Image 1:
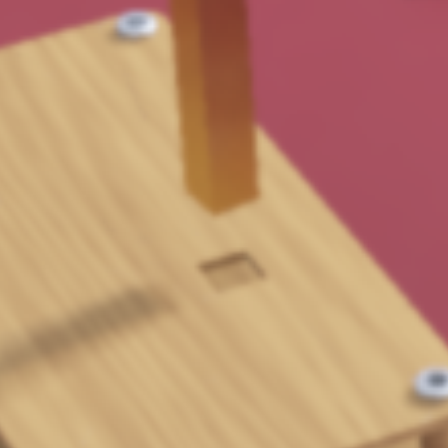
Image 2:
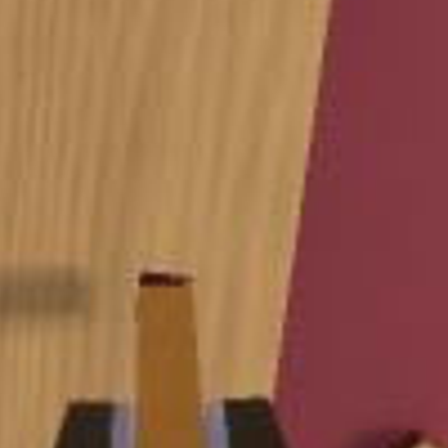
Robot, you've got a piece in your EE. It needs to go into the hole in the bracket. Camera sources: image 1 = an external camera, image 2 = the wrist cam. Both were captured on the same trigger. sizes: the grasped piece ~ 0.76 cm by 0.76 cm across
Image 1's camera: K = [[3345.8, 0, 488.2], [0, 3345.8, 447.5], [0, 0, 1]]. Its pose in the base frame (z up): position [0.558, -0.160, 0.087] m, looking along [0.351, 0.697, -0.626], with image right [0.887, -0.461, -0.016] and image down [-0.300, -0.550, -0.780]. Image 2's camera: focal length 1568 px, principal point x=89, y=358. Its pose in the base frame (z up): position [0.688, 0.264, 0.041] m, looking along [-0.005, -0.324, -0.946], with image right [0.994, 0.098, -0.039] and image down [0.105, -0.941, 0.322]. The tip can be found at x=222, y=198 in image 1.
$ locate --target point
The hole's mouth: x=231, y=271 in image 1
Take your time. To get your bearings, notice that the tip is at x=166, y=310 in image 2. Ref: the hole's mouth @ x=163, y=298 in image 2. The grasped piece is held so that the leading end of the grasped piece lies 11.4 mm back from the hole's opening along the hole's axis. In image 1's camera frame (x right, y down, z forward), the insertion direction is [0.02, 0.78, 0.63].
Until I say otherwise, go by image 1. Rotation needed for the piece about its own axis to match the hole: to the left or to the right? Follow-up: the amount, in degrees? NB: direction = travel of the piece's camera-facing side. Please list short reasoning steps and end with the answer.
Across its tip, its midline runs from x=202, y=206 to x=242, y=190
Matched to the hole, that would run from x=201, y=204 to x=244, y=191
So it's rolled about 8° to the right
Answer: 8 degrees left
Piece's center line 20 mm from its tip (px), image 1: x=213, y=75
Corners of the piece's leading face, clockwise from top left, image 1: x=190, y=195, x=230, y=179, x=255, y=200, x=215, y=216
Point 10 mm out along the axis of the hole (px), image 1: x=227, y=212
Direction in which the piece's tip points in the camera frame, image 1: [0.01, 0.77, 0.63]
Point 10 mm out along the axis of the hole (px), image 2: x=163, y=318
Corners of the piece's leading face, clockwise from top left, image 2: x=143, y=289, x=188, y=288, x=189, y=331, x=144, y=332
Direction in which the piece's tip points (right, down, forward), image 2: [0.04, -0.33, 0.94]
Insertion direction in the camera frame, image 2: [0.04, -0.32, 0.95]
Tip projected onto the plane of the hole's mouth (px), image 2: x=165, y=288
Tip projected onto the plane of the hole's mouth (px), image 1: x=227, y=264
